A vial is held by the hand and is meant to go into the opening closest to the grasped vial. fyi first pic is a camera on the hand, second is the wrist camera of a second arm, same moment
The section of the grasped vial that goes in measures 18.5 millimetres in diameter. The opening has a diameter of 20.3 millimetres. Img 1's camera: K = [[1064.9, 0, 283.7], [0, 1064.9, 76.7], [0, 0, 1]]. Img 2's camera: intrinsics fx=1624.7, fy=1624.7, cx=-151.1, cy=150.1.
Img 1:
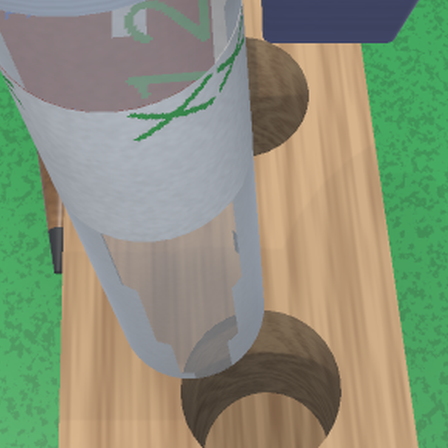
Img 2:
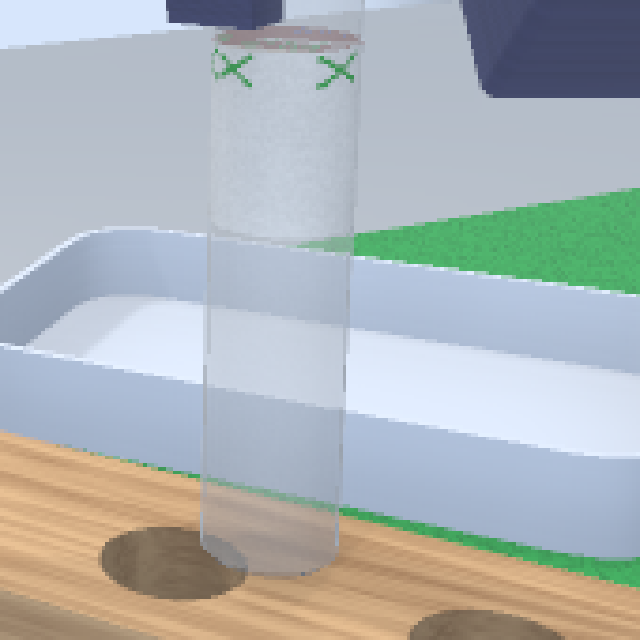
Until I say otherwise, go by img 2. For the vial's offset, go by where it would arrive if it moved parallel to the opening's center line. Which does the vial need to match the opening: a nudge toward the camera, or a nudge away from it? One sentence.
It needs a nudge toward the camera.

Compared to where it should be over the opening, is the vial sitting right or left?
right
